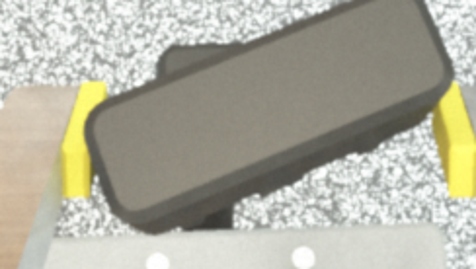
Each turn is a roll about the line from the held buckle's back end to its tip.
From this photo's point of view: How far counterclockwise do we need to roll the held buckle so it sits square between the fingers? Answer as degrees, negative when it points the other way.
-22
